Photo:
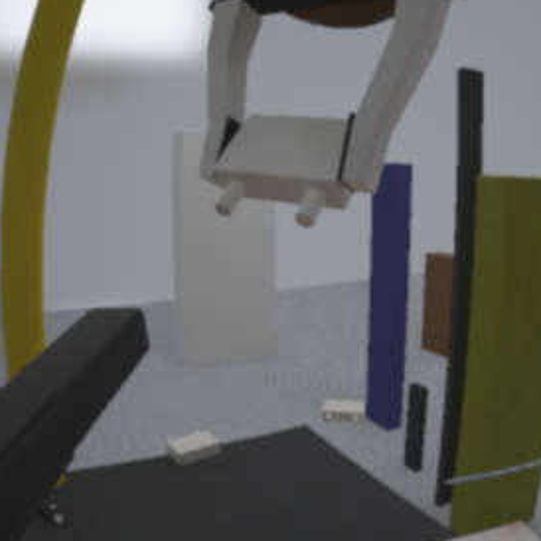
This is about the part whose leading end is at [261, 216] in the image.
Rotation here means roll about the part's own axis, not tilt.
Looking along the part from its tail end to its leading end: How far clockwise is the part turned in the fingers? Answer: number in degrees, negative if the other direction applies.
-6
